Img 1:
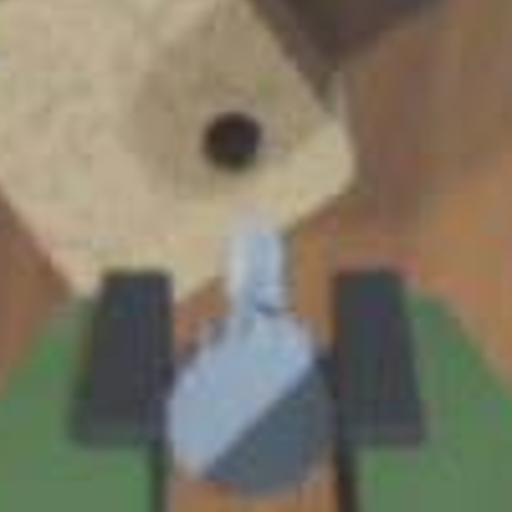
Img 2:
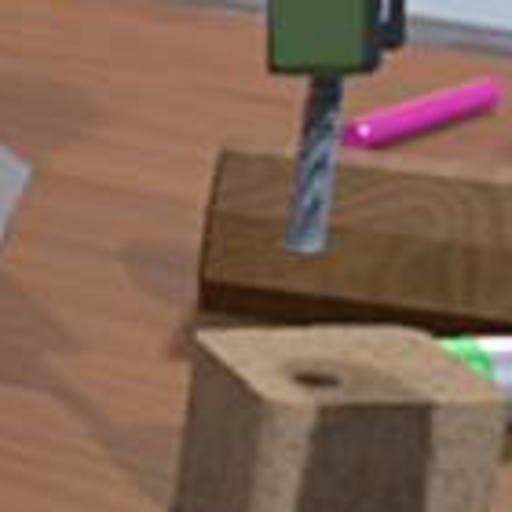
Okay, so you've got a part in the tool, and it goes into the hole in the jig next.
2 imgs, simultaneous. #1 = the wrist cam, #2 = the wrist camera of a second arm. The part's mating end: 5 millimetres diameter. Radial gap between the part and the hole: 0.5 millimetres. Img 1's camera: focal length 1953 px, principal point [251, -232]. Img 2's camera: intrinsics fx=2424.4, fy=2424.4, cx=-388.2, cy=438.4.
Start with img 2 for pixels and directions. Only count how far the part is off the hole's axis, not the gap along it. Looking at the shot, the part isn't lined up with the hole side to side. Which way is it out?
Left
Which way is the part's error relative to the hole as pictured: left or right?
Left
